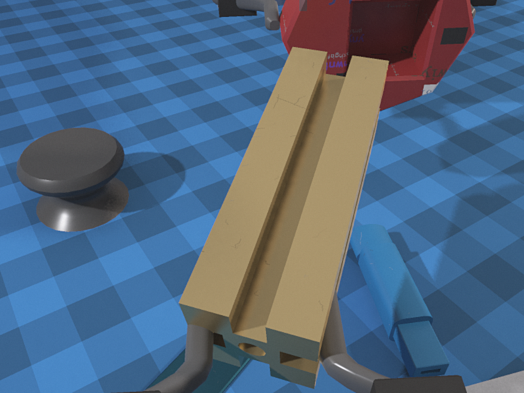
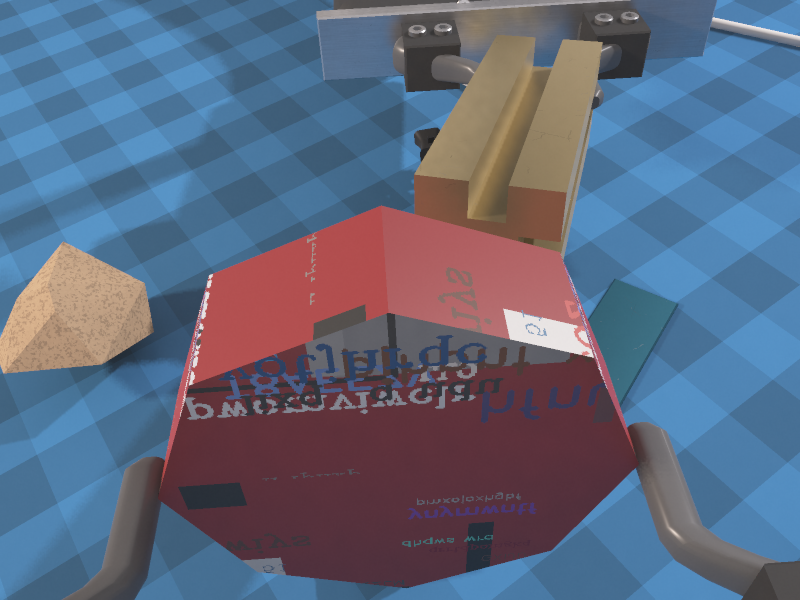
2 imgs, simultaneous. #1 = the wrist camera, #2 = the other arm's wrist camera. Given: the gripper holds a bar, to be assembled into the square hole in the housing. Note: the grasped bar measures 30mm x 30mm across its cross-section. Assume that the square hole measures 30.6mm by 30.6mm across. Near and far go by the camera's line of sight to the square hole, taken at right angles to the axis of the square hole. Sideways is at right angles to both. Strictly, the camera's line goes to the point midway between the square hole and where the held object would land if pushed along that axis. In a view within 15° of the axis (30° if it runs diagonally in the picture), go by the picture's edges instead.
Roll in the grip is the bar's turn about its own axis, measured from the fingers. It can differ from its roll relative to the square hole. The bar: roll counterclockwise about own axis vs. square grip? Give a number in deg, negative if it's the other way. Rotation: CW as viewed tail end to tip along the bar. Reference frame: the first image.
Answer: 1
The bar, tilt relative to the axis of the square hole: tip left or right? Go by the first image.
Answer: right
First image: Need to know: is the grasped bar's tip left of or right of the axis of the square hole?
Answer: left
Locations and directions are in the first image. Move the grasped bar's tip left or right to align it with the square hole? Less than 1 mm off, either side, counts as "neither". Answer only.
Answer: right
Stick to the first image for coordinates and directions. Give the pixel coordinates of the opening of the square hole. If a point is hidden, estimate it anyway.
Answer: (390, 42)
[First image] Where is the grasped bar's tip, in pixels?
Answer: (336, 91)
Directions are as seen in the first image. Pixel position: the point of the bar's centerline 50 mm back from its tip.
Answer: (297, 208)
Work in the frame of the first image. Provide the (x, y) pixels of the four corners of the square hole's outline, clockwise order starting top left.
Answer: (353, 4), (439, 1), (422, 76), (346, 80)
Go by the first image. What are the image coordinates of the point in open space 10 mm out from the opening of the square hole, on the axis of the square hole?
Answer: (396, 55)
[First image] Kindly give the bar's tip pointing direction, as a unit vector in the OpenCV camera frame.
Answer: [0.30, -0.76, 0.58]
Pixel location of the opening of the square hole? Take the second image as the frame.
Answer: (367, 378)
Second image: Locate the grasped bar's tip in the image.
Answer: (484, 248)
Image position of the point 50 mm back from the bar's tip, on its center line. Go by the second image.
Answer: (522, 146)
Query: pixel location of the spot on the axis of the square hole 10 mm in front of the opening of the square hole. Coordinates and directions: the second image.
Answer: (366, 336)
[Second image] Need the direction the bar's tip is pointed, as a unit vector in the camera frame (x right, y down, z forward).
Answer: [-0.28, 0.57, -0.77]
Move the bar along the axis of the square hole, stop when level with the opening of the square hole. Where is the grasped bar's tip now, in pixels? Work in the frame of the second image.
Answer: (510, 368)
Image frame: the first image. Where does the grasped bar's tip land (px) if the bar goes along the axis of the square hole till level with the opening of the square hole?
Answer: (324, 45)
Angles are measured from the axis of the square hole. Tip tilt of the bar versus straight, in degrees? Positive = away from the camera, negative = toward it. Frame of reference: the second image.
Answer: -10°
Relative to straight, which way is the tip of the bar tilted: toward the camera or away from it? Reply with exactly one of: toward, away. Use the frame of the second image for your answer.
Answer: toward
